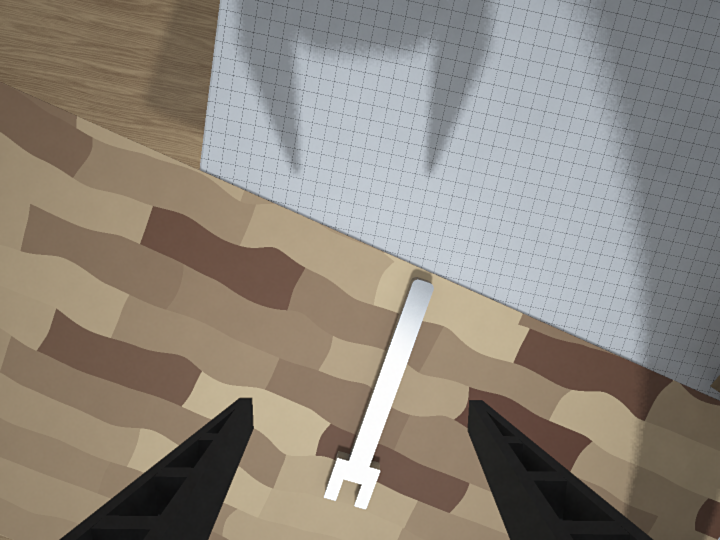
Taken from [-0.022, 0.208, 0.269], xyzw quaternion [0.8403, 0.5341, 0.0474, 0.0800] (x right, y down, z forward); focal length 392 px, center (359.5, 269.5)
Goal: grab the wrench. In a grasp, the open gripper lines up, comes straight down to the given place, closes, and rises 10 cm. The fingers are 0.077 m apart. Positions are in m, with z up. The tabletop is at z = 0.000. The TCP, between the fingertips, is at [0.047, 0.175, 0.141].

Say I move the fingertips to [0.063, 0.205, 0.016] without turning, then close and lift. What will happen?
The fingers miss it, and close on air.

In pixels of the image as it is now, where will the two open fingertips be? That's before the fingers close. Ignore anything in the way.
[354, 314] and [469, 315]
